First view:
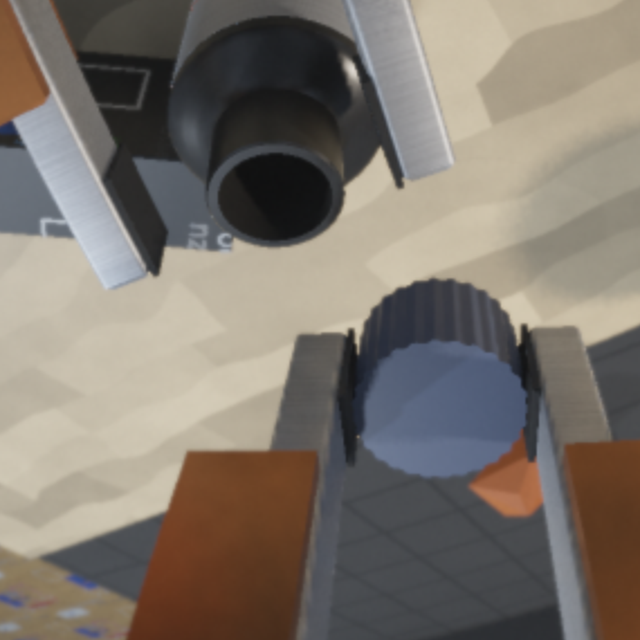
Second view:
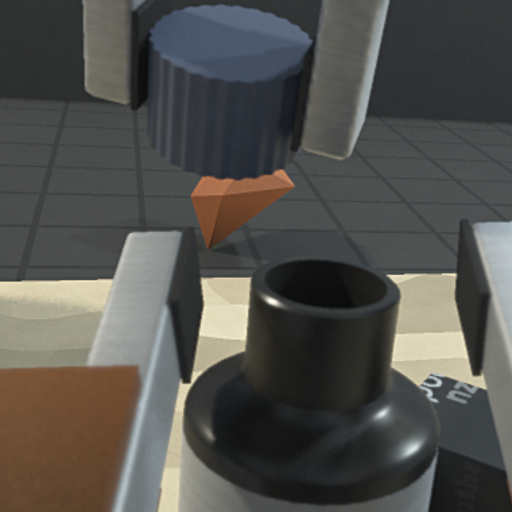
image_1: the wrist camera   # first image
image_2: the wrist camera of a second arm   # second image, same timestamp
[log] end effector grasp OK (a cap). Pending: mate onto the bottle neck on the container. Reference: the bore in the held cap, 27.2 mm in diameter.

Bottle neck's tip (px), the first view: [275, 199]
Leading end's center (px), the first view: [438, 346]
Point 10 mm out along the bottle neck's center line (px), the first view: [274, 235]
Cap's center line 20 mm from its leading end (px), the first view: [439, 409]
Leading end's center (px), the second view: [225, 135]
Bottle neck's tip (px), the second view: [326, 282]
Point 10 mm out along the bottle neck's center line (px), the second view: [331, 228]
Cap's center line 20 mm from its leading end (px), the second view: [233, 46]
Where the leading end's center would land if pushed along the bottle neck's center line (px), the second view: [220, 211]
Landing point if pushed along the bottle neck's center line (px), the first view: [427, 286]
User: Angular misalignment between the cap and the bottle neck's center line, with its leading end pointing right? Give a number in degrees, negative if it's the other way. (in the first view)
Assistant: 7
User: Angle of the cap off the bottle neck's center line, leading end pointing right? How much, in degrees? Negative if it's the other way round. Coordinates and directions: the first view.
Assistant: 7
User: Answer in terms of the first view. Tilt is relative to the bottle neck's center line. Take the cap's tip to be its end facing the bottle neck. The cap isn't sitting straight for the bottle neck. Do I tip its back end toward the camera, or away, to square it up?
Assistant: Away
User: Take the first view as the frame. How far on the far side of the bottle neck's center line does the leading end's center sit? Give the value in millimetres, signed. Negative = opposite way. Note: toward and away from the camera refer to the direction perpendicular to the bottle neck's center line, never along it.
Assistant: 28
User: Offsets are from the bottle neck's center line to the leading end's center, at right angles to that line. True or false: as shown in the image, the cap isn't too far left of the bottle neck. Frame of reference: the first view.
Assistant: True
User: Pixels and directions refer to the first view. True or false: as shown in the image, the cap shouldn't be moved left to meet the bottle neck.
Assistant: False
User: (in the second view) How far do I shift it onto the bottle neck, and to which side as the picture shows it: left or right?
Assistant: 21 mm to the right
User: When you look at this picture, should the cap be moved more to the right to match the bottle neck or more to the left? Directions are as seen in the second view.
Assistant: right
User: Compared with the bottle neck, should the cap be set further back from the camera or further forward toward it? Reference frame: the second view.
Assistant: Further forward
